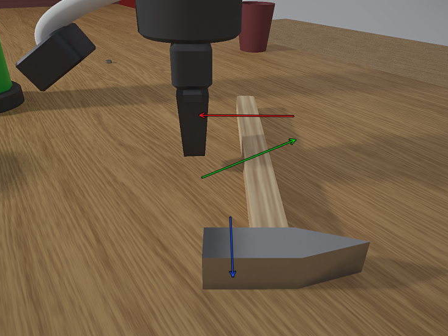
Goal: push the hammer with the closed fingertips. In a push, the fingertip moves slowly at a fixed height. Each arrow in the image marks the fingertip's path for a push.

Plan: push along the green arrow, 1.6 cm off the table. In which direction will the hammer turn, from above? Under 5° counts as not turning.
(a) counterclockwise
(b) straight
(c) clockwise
c

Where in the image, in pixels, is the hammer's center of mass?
[265, 233]

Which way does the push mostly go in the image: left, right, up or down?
right

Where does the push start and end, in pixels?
From [202, 177] to [295, 139]
